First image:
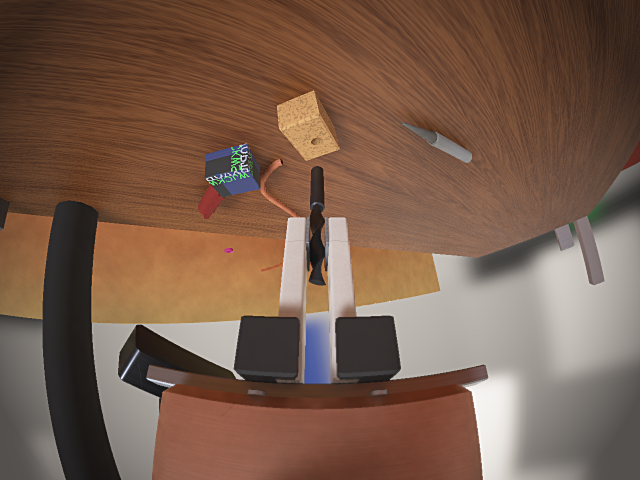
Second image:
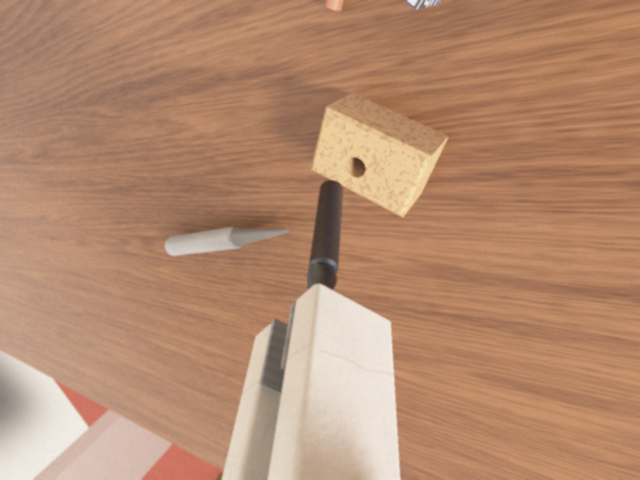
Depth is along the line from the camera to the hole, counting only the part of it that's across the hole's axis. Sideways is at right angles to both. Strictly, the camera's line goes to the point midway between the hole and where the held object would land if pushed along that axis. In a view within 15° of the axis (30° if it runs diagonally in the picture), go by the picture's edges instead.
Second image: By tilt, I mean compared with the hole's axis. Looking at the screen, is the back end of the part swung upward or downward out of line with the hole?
downward

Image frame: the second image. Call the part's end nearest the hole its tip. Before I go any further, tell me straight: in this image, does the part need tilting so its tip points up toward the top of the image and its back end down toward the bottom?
No

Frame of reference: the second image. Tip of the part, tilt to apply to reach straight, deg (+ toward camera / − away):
12°

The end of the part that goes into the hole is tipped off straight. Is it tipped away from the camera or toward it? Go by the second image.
away

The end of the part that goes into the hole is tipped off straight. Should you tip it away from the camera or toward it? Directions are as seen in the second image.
toward

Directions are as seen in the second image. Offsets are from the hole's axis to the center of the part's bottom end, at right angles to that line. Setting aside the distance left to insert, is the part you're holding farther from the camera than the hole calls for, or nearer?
Nearer
